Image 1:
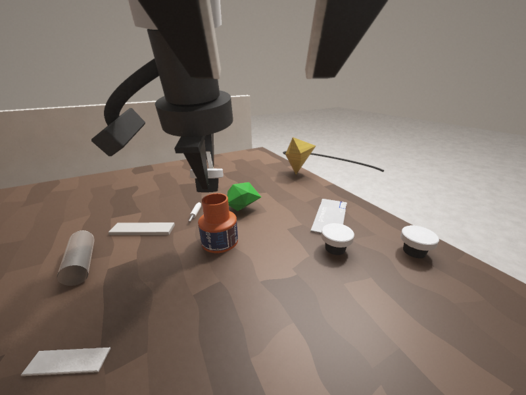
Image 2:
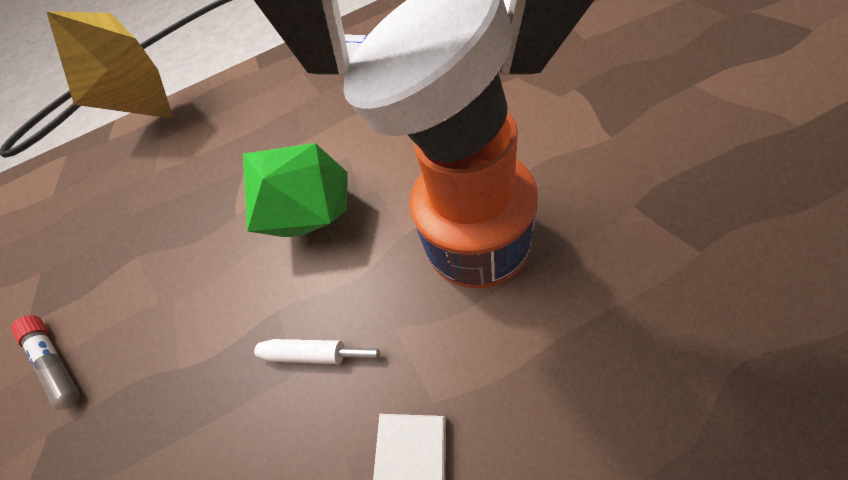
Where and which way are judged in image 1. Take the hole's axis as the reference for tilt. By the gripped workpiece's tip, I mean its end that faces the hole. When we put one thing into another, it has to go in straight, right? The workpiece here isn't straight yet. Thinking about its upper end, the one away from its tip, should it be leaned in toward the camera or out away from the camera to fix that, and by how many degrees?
In toward the camera, 18 degrees.
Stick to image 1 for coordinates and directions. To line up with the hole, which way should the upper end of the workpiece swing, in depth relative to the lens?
Toward the lens
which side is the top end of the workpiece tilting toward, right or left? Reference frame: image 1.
right
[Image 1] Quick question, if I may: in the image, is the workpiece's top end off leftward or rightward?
It is off 5° rightward.
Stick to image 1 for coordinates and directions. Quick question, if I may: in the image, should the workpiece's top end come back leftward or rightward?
It should come back 5° leftward.
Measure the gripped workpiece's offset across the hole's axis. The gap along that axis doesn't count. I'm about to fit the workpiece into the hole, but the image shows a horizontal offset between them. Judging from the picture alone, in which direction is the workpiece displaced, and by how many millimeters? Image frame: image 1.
Left, 8.0 mm.
